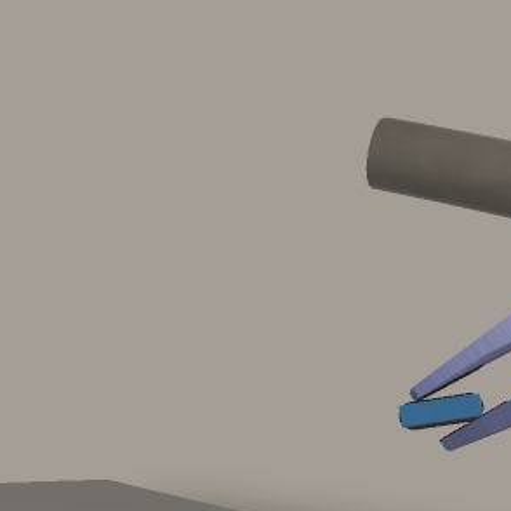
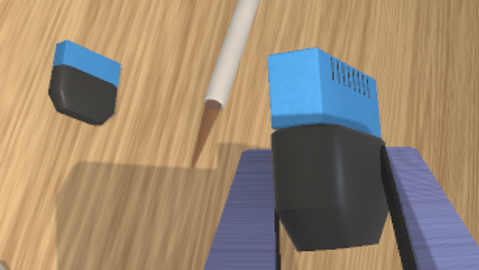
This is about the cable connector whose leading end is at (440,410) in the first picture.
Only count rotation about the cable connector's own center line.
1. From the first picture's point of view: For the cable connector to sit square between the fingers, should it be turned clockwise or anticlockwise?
anticlockwise
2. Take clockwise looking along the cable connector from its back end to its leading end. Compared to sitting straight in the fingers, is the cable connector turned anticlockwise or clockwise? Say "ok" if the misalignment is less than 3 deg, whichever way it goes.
anticlockwise
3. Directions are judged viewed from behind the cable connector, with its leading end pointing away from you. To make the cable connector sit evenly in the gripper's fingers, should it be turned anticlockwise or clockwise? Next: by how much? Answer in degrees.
clockwise, 24 deg
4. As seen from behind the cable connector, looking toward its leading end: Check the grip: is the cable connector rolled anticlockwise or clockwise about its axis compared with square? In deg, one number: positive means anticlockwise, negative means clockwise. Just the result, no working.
24
